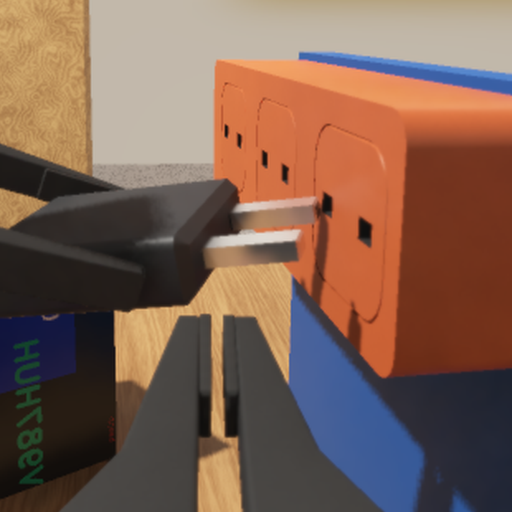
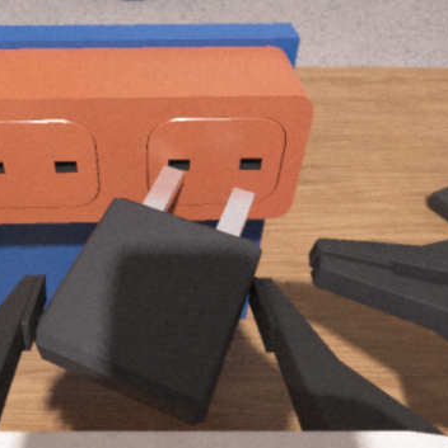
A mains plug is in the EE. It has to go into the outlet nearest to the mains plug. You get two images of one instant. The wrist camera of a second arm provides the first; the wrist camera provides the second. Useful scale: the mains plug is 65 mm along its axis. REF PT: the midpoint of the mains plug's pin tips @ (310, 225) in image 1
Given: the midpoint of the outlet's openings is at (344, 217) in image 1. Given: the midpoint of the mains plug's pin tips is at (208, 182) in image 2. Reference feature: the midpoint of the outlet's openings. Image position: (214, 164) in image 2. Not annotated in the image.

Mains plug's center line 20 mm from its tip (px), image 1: (213, 234)
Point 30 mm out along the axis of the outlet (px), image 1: (190, 222)
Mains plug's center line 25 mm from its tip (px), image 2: (178, 246)
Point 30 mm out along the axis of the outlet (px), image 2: (228, 233)
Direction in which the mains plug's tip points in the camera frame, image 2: [0.39, -0.71, 0.59]
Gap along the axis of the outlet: 6.0 mm
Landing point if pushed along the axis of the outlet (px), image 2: (206, 170)
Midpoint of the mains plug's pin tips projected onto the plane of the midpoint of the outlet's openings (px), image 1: (340, 224)
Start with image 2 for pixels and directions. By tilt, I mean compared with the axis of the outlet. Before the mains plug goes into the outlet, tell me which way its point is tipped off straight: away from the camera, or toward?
Toward
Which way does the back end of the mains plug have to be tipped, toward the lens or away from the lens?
Toward the lens
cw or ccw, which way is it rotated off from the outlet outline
cw
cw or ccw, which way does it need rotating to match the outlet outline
ccw
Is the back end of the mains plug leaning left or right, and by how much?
Left, 26°
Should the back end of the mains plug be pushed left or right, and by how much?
Right, 26°
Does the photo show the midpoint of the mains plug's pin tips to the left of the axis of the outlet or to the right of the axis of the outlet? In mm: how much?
Left, 2.8 mm
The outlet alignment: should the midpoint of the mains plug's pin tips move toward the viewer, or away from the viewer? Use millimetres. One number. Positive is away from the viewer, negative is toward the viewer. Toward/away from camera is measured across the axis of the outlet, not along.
-1.6
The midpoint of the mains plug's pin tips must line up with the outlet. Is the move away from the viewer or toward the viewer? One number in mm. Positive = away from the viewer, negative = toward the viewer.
-1.6
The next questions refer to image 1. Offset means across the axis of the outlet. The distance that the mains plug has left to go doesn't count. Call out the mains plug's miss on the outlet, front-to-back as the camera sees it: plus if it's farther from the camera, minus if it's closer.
+2.9 mm
